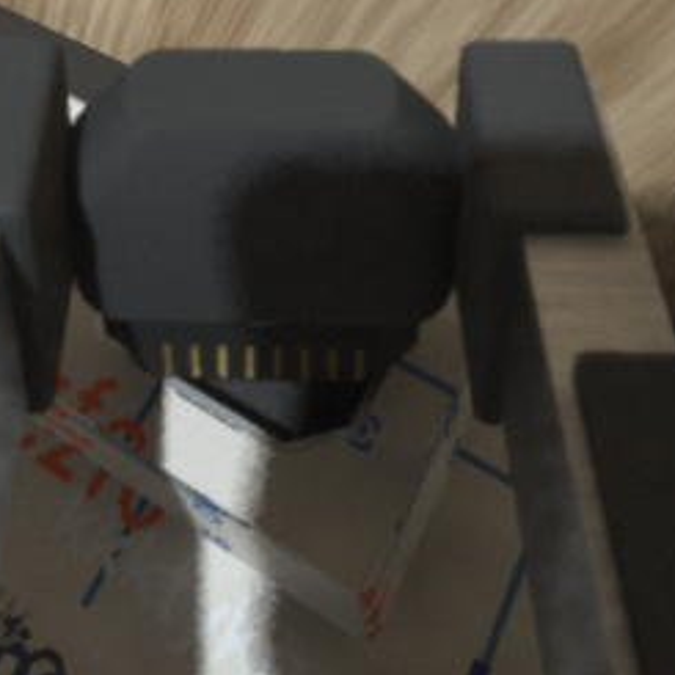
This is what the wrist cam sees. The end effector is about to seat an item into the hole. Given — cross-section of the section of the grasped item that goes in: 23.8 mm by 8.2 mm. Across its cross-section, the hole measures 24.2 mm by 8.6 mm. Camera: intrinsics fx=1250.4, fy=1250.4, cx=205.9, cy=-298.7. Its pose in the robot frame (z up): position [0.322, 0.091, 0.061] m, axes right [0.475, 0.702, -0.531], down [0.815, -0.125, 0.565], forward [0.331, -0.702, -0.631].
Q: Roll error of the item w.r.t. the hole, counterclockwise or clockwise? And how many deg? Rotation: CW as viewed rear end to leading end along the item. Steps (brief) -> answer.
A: Across its leading end, its midline runs from (113, 329) to (417, 335)
Matched to the hole, that would run from (141, 263) to (403, 409)
So it's rolled about 30° counterclockwise
Answer: counterclockwise, 30°

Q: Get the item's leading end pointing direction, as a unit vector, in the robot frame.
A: [0.89, -0.41, 0.19]

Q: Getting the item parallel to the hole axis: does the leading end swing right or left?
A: right

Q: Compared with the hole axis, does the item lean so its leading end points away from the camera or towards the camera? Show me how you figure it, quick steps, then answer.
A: If it were straight, the item would be seen about 27° from end-on
It's seen about 36° from end-on
Its rear end leans 36 - 27 = 9° away from the camera, so its leading end points towards the camera
Answer: towards

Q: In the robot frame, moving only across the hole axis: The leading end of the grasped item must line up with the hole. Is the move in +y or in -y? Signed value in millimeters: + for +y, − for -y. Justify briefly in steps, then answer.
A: Move right ≈ -3.5 mm, along [0.30, 0.65, -0.70]
Move away from the camera ≈ 1.9 mm, along [-0.30, -0.63, -0.71]
y: -3.5 × 0.65 + 1.9 × -0.63 = -3.5 mm
Answer: -3.5

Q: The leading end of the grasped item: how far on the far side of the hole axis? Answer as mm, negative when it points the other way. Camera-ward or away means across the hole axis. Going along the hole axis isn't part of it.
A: -1.9

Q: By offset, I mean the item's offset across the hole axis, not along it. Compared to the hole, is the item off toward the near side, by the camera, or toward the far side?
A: Toward the near side, 1.9 mm.

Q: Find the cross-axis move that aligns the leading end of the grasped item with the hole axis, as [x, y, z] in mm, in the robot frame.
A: [-1.6, -3.5, 1.1]

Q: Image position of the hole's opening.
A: (220, 339)

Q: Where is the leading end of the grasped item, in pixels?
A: (264, 332)

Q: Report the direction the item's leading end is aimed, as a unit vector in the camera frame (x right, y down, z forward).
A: [0.03, 0.89, 0.46]

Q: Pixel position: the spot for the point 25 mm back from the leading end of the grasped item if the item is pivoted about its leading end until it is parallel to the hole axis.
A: (224, 147)

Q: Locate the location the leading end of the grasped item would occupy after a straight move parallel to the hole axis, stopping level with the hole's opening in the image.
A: (268, 350)

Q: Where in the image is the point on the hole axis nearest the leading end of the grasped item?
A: (215, 320)
